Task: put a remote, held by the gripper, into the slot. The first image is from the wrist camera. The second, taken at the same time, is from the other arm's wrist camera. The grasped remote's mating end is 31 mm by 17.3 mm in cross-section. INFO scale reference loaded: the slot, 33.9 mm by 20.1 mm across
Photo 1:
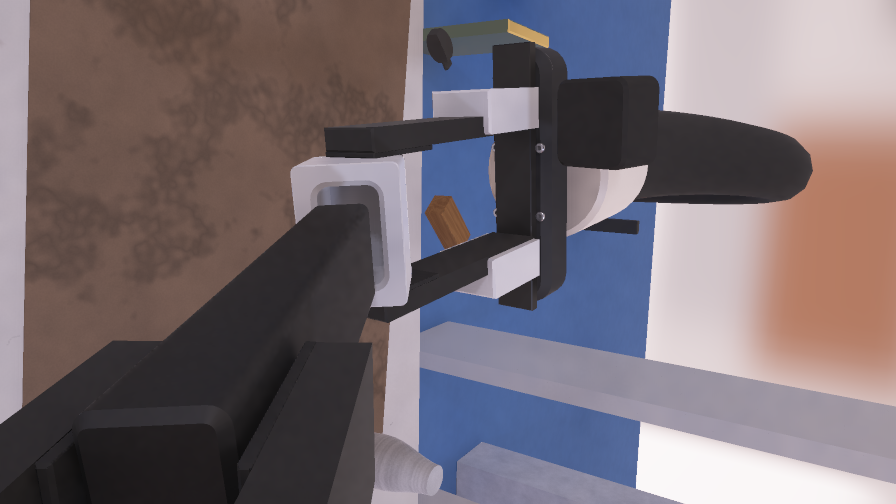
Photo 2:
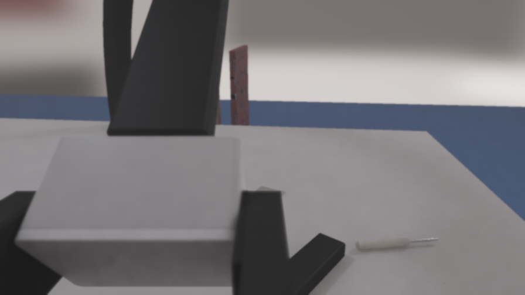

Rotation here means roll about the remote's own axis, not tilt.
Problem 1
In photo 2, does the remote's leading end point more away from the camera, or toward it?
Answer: toward
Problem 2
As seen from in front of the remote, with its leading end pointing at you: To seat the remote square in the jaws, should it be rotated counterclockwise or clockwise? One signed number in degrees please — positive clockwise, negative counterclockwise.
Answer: -3.2
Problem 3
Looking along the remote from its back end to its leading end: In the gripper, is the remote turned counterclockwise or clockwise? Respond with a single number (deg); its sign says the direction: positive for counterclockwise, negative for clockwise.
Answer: 3.2
